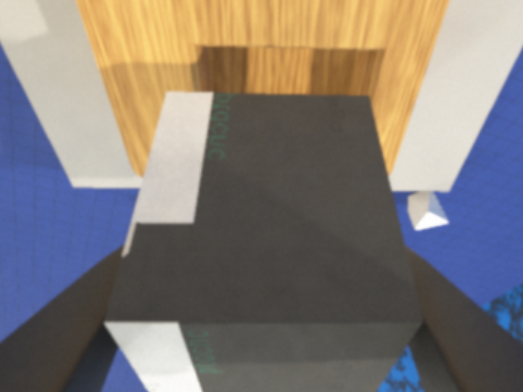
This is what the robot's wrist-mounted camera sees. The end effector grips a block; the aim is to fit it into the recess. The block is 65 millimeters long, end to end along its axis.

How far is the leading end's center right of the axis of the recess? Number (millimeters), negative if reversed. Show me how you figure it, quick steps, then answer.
Leading end at [268, 160], recess at [283, 118]
Gap along the axis ≈ 22.6 mm
Pushed straight in, it lands at [268, 114]
Its miss has a component of 15.1 px left
Scale that way ≈ 2.69 px/mm
Offset = 15.1 / 2.69 = 5.6 mm
So: -5.6
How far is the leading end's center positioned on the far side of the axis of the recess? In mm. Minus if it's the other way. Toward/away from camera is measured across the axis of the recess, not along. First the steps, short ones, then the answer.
Leading end at [268, 160], recess at [283, 118]
Gap along the axis ≈ 22.6 mm
Pushed straight in, it lands at [268, 114]
Its miss has a component of 4.6 px toward the camera
Scale that way ≈ 1.97 px/mm
Offset = 4.6 / 1.97 = 2.3 mm
So: -2.3
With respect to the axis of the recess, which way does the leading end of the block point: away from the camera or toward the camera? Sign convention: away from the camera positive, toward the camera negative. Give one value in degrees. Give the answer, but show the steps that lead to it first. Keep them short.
Leading end at [268, 160]
50 mm back along its center line: [266, 308]
If it were straight, that would be at [265, 308]
The difference has a component of 0.5 px toward the camera
At about 1.64 px/mm, that's 0.5 / 1.64 = 0.3 mm
Its tail end leans asin(0.3 / 50) = 0° that way
So: 0
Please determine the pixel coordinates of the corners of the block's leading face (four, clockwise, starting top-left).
[166, 91], [369, 94], [342, 211], [190, 210]
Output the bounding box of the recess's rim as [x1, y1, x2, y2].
[193, 49, 378, 171]
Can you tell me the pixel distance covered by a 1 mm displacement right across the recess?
2.7
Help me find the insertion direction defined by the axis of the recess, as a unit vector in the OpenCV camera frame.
[-0.02, -0.72, 0.70]
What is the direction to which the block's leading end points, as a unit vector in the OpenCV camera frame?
[-0.02, -0.71, 0.70]
